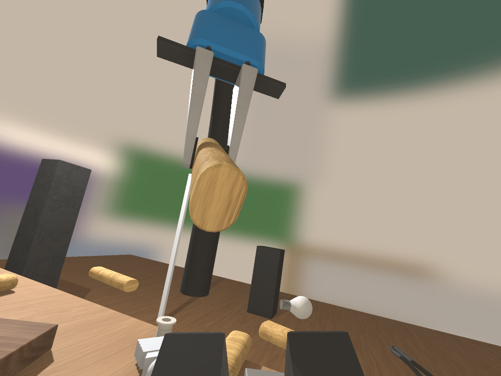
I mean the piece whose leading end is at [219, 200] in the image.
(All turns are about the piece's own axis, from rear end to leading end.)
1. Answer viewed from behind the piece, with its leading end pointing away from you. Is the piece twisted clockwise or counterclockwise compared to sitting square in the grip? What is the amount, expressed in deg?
counterclockwise, 4.8°

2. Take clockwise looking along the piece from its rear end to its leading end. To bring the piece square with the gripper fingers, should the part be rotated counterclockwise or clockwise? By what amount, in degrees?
clockwise, 4.8°
